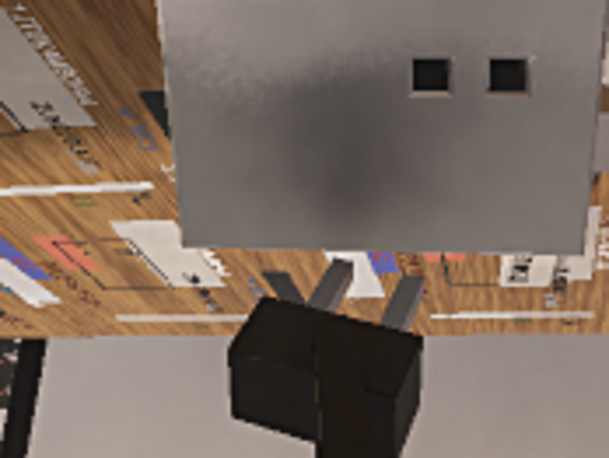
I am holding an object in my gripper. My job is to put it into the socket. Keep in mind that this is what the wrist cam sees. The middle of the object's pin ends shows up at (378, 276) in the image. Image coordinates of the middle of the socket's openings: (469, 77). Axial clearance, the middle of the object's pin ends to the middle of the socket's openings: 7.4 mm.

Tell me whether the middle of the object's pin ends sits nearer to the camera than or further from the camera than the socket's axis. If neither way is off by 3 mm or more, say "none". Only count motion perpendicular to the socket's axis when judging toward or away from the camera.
further

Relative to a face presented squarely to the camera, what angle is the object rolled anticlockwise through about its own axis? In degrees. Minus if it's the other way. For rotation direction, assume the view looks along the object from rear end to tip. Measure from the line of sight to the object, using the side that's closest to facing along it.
20

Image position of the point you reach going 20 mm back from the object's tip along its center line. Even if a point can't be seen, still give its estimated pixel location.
(337, 355)

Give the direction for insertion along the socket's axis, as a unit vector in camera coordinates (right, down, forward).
[0.10, -0.41, 0.90]

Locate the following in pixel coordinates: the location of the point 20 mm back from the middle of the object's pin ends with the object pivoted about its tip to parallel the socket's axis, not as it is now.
(377, 361)

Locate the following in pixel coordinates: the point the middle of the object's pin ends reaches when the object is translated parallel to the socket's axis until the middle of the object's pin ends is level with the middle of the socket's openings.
(378, 249)

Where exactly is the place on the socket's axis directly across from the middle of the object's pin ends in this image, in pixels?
(473, 99)
